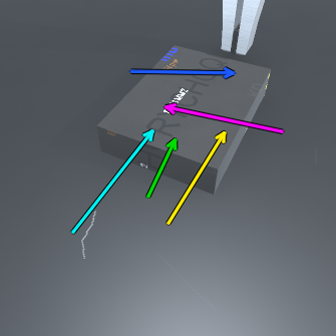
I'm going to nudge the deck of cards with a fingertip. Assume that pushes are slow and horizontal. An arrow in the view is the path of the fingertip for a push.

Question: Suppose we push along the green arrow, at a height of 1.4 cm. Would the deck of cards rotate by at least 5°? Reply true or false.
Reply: false
